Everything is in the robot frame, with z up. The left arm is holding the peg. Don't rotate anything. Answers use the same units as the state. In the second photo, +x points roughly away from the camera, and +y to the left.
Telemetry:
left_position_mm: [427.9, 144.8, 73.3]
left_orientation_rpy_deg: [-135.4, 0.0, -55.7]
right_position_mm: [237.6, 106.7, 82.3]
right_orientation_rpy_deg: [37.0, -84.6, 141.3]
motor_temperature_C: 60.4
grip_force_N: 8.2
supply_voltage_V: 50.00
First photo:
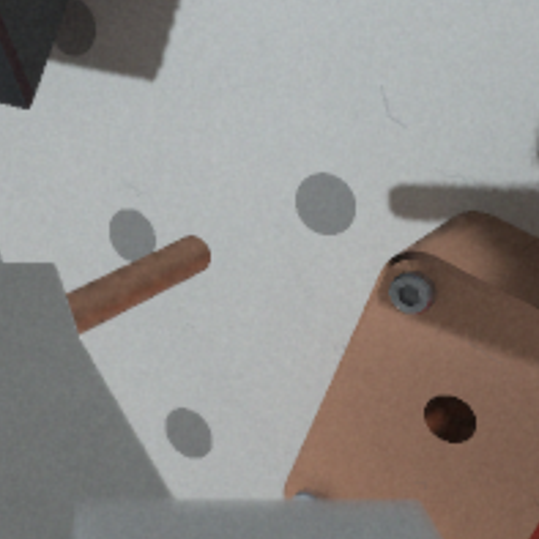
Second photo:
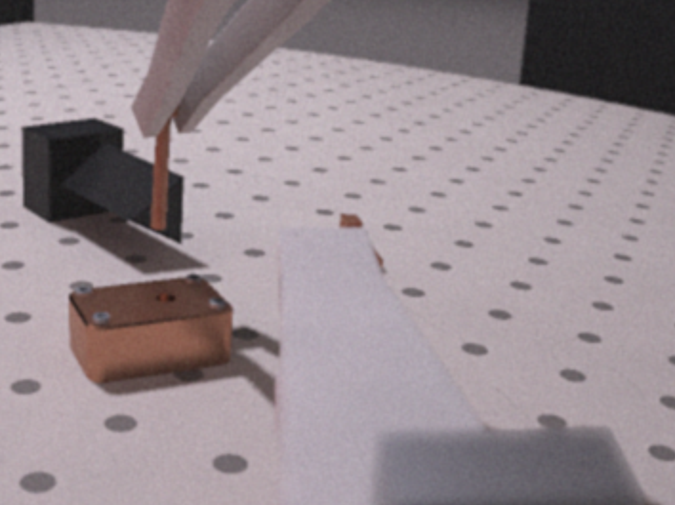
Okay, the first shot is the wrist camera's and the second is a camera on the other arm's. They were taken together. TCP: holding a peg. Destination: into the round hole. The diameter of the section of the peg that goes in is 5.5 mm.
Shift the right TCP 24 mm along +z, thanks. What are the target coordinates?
[237.6, 106.7, 106.3]
